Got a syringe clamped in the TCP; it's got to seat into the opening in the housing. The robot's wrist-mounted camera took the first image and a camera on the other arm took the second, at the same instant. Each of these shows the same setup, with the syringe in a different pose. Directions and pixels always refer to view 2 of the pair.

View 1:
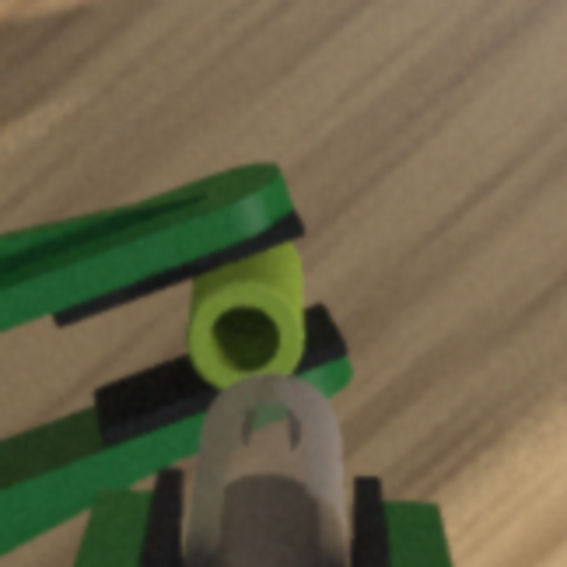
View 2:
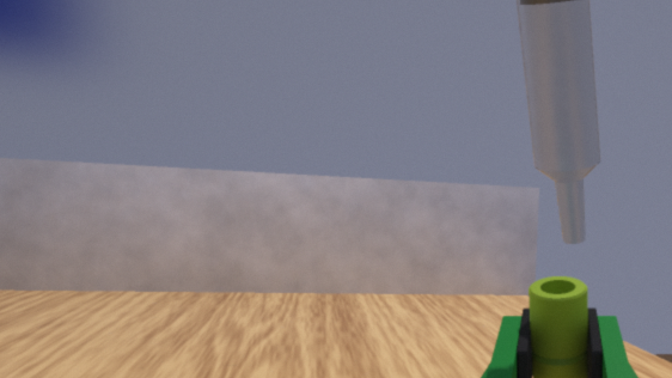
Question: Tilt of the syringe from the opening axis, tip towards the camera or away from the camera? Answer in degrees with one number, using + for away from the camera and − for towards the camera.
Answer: -1
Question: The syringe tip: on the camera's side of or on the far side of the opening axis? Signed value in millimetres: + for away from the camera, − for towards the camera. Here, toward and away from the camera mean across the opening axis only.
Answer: 2
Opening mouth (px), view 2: [557, 286]

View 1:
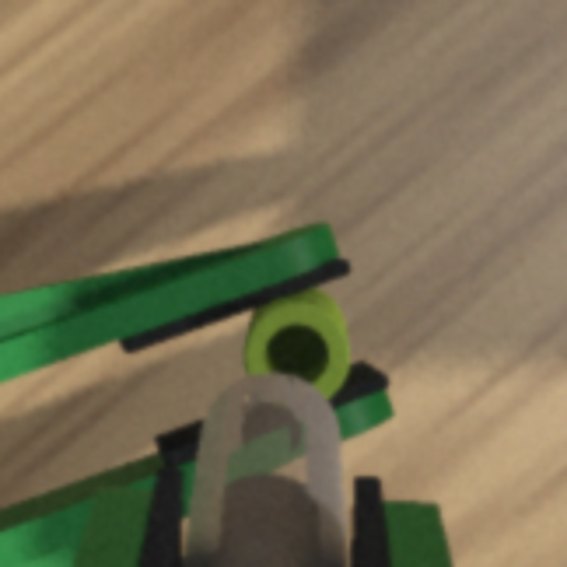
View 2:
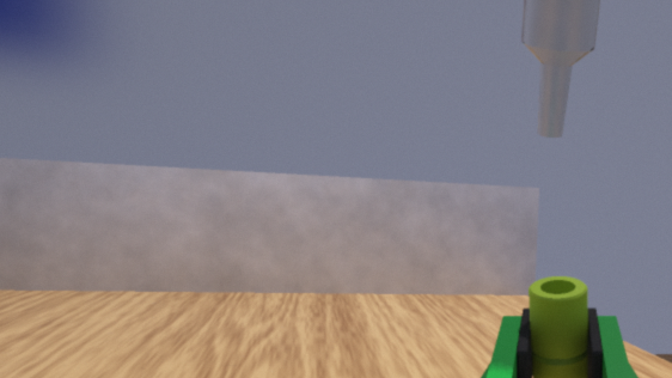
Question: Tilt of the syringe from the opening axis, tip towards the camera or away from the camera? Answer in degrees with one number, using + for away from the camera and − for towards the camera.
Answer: 2
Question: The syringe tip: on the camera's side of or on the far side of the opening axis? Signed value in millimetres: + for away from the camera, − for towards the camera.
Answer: -2
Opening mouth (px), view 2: [557, 286]

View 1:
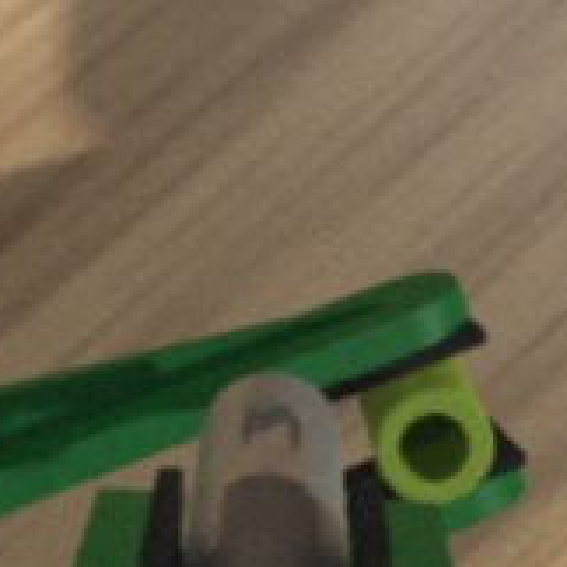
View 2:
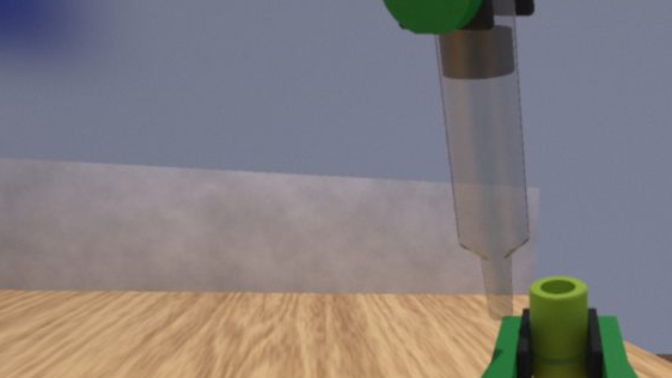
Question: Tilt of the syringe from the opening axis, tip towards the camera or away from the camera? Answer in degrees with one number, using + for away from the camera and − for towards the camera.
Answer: 2
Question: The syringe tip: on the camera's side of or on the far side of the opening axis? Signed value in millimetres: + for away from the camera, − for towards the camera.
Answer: -12
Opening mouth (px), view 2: [557, 286]

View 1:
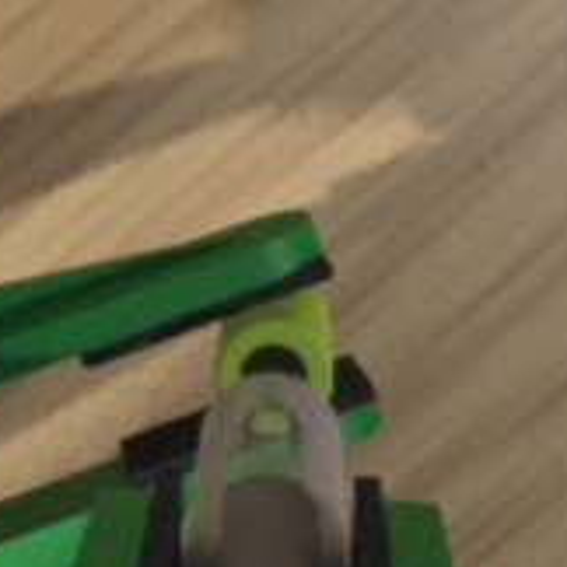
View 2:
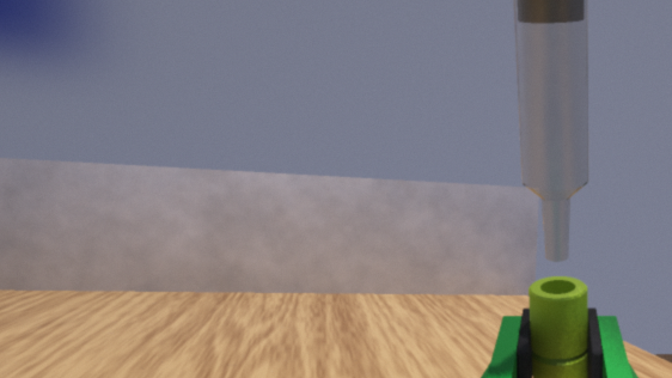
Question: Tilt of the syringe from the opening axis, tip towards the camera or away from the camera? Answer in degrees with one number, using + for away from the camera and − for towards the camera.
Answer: 0
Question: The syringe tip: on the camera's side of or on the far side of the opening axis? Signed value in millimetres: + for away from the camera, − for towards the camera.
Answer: 0
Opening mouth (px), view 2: [557, 286]

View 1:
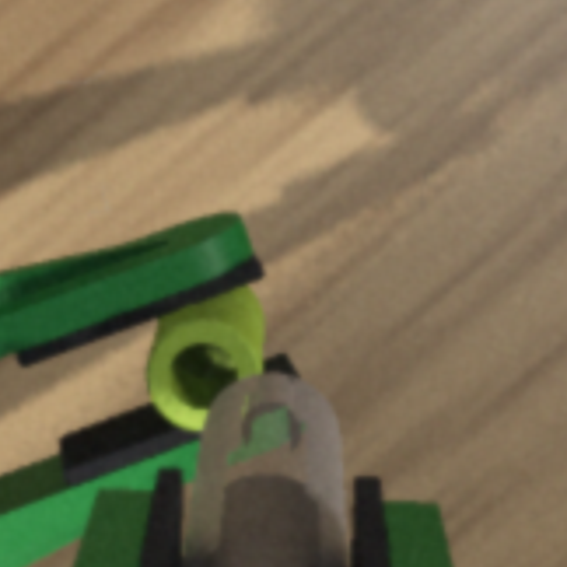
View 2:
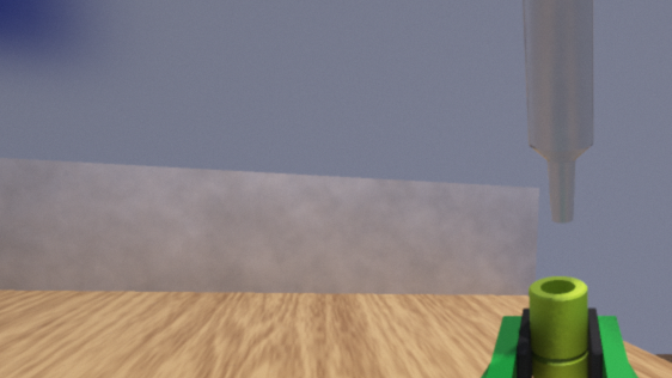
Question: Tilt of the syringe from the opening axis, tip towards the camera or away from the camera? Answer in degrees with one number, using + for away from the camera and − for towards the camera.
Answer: 0
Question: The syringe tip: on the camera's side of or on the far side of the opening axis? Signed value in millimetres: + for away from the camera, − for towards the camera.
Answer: 7
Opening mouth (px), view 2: [557, 286]
